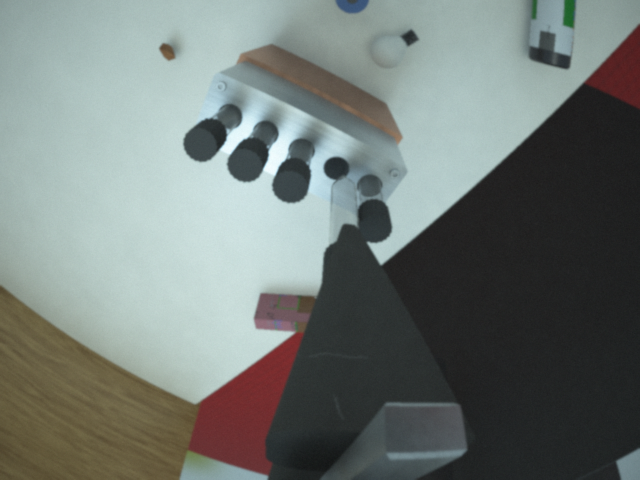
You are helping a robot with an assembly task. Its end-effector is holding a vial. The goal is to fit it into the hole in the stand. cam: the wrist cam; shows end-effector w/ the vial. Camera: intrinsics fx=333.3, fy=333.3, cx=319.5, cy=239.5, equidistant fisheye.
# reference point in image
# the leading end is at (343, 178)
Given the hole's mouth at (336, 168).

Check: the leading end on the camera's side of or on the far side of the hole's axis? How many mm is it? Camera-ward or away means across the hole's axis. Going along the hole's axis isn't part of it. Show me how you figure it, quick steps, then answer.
Leading end at (343, 178), hole at (336, 168)
Gap along the axis ≈ 5.1 mm
Pushed straight in, it lands at (343, 173)
Its miss has a component of 4.8 px away from the camera
Scale that way ≈ 1.81 px/mm
Offset = 4.8 / 1.81 = 2.7 mm
So: far side, 2.7 mm
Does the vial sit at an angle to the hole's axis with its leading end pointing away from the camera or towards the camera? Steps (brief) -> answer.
If it were straight, the vial would be seen about 26° from end-on
It's seen about 29° from end-on
Its rear end leans 29 - 26 = 3° away from the camera, so its leading end points towards the camera
So: towards
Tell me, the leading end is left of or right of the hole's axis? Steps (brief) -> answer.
Leading end at (343, 178), hole at (336, 168)
Gap along the axis ≈ 5.1 mm
Pushed straight in, it lands at (343, 173)
Its miss has a component of 7.4 px right
Scale that way ≈ 2.02 px/mm
Offset = 7.4 / 2.02 = 3.7 mm
So: right
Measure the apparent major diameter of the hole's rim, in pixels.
26 px
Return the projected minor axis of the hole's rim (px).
24 px
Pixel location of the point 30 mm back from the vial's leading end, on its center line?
(343, 213)
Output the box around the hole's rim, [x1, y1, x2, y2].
[323, 156, 349, 180]
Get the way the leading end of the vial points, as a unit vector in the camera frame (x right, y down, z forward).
[0.05, -0.64, 0.77]
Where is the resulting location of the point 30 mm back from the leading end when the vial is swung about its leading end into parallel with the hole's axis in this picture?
(343, 210)
